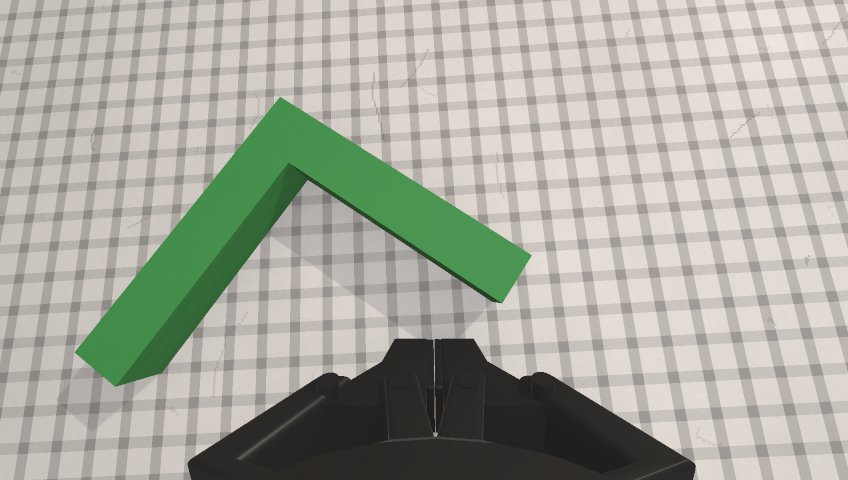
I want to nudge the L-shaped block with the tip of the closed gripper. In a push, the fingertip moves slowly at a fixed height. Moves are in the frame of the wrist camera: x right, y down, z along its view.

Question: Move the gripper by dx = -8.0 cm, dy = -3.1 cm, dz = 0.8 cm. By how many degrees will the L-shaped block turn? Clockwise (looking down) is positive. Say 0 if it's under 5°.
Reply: 28

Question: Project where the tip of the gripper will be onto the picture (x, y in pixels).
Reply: (164, 244)

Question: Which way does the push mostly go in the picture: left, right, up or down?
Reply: left

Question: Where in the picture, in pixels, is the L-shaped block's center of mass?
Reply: (303, 225)

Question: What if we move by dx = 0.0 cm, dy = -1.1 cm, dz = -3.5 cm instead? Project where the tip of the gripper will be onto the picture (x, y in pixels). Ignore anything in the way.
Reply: (441, 370)
